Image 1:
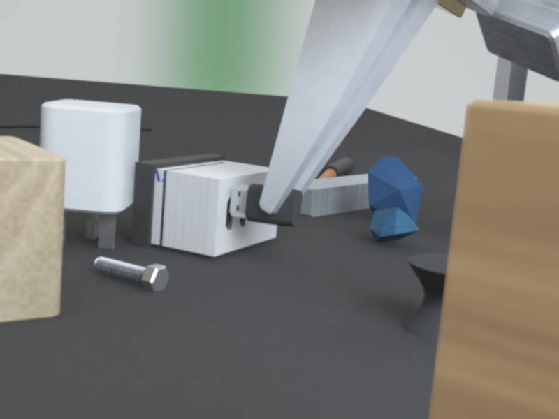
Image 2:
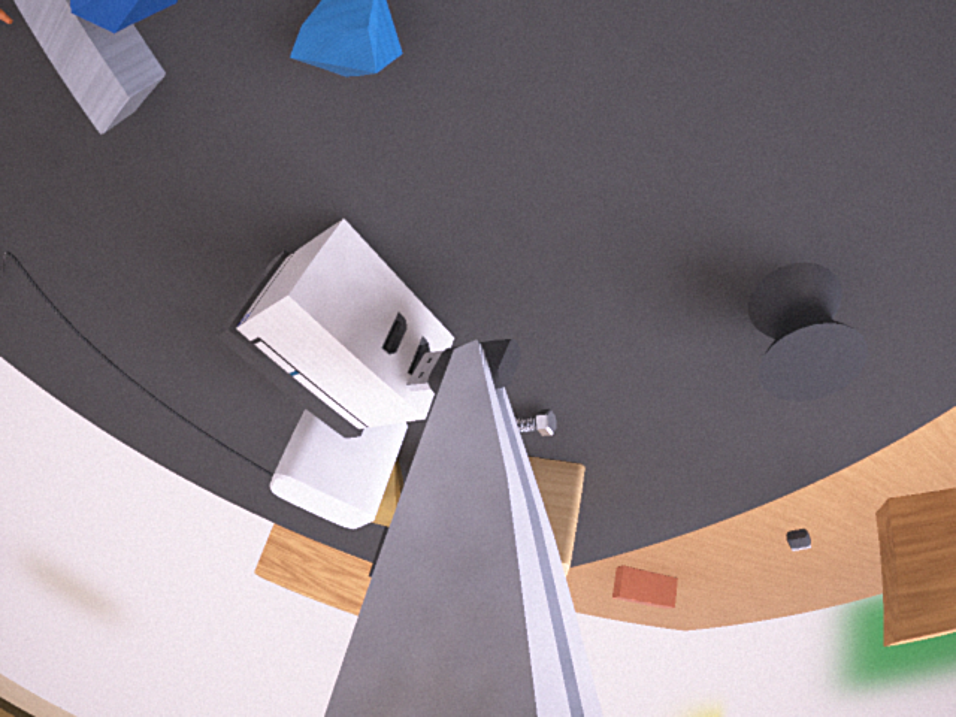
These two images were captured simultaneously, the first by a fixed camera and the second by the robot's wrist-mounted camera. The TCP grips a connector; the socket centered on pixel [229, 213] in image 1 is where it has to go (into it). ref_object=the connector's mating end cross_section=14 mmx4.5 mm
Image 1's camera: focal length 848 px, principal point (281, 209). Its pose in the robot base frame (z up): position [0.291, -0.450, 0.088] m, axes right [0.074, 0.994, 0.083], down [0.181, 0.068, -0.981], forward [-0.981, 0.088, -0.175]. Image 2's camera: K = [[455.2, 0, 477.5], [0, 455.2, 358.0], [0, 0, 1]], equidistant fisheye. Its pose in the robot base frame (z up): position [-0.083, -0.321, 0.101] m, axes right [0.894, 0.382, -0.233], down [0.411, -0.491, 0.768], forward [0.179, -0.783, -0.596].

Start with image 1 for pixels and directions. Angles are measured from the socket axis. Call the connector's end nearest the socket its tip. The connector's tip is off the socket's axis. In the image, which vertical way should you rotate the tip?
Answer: Up

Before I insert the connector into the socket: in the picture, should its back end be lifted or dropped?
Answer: Dropped

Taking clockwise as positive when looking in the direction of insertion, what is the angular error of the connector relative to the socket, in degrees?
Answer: 7°

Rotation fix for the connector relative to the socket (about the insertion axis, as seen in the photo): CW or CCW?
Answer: CCW

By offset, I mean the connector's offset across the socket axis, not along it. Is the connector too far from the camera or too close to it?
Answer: Too close to the camera, by 2 mm.

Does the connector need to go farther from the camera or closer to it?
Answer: Farther from the camera, by 2 mm.

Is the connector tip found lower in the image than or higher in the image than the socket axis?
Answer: Higher

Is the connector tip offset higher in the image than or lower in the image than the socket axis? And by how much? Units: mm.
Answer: 6 mm higher

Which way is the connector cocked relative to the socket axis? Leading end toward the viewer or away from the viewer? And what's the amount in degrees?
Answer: 5° away

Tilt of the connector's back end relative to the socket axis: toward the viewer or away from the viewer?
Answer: Toward
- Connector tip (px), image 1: (233, 200)
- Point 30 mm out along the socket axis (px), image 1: (290, 224)
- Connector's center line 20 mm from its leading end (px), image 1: (272, 205)
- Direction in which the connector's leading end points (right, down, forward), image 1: [-0.85, -0.11, 0.52]
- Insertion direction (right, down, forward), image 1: [-0.88, -0.15, 0.44]
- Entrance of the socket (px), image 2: (420, 358)
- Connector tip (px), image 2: (418, 374)
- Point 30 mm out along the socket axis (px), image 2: (498, 337)
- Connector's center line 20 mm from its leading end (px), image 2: (472, 367)
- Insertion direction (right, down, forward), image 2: [-0.80, 0.20, 0.57]
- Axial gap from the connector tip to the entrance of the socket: 2 mm
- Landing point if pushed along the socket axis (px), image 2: (415, 375)
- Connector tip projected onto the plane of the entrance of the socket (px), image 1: (230, 199)

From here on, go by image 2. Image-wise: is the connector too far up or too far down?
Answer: Too far down
